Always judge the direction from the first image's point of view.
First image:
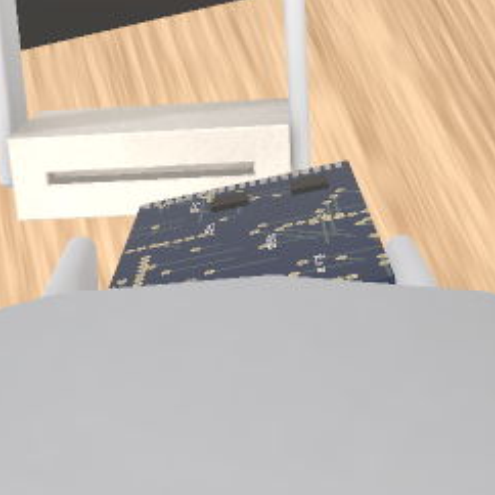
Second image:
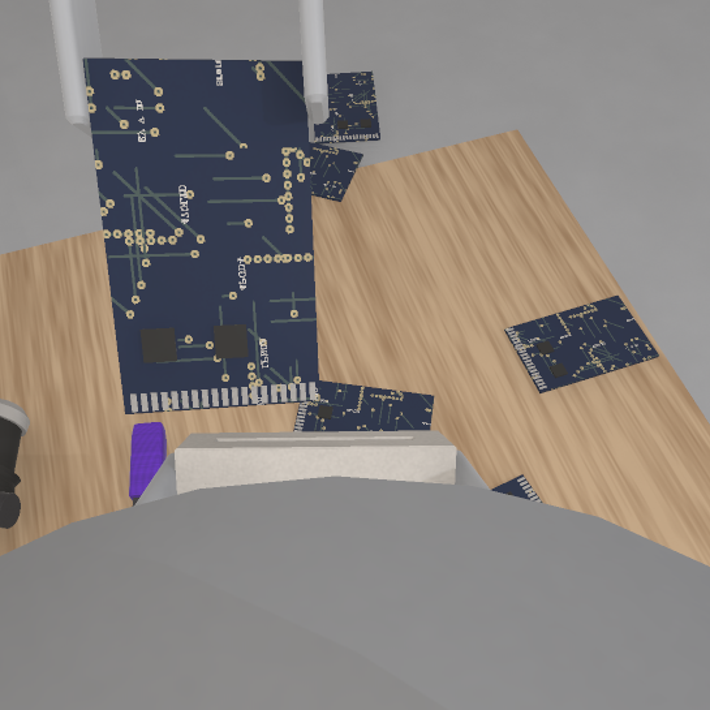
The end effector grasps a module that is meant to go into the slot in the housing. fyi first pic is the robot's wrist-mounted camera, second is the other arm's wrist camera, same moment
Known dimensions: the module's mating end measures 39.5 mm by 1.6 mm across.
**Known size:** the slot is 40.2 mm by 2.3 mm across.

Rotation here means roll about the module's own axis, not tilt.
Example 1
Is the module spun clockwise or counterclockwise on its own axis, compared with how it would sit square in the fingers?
Counterclockwise

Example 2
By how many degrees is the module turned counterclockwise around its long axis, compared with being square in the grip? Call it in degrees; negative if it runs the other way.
13
